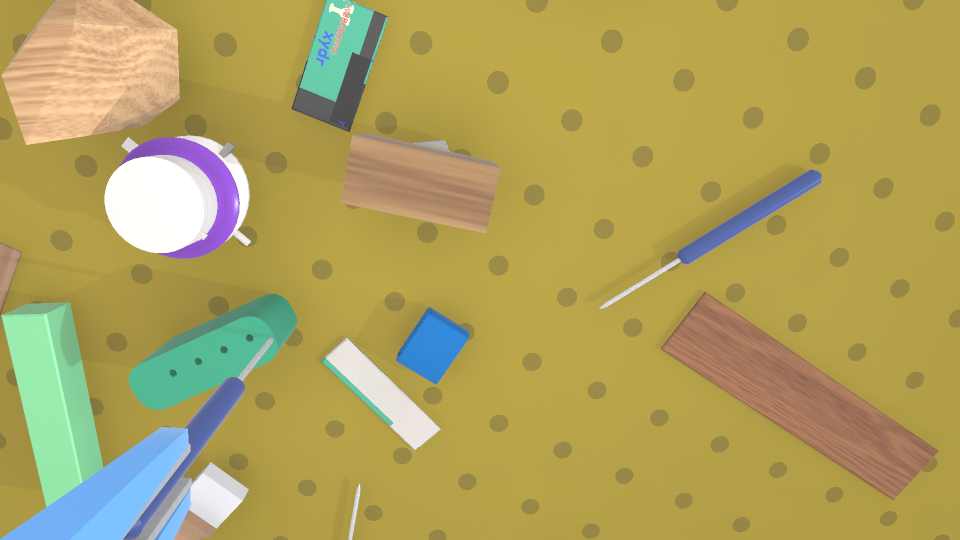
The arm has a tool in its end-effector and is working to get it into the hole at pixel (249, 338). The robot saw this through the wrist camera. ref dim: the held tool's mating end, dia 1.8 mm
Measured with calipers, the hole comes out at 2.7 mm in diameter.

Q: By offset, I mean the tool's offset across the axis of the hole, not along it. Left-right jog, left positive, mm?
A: 8 mm
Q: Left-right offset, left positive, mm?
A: -8 mm
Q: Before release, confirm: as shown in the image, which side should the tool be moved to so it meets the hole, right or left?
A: Left
